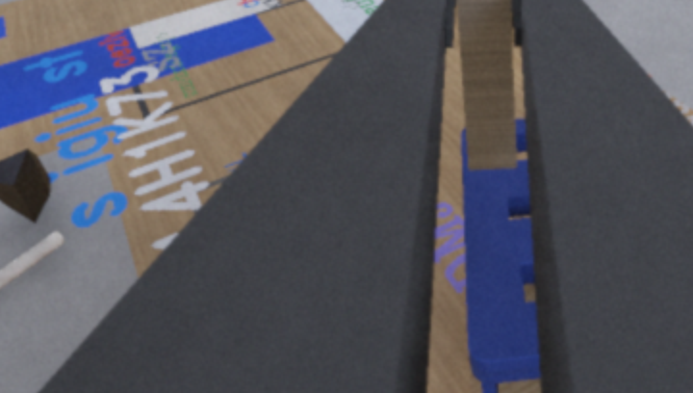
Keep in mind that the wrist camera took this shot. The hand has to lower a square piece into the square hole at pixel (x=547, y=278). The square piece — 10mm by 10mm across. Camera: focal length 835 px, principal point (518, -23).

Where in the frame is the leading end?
(492, 155)
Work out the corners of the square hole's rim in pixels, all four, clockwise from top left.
(521, 263), (567, 258), (574, 294), (525, 300)
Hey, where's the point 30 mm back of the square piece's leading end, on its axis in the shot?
(486, 33)
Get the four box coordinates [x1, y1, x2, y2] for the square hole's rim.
[521, 258, 574, 300]
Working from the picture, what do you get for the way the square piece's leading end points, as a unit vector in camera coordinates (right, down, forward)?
[0.03, 0.89, 0.46]
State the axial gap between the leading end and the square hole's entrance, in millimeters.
39.7 mm
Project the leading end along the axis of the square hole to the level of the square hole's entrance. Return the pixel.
(505, 293)
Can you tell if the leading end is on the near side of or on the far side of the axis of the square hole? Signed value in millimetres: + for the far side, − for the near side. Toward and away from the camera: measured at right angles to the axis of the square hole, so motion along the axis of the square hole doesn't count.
-3.4
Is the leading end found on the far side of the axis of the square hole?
No
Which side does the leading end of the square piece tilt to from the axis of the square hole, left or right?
Left
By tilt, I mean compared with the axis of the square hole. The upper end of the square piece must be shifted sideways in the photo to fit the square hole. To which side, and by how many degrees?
Left, 2°
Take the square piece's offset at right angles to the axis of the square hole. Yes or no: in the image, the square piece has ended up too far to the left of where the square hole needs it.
Yes
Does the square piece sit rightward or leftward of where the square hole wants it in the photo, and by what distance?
Leftward, 9.9 mm
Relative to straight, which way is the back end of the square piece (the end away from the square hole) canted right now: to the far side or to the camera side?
Camera side
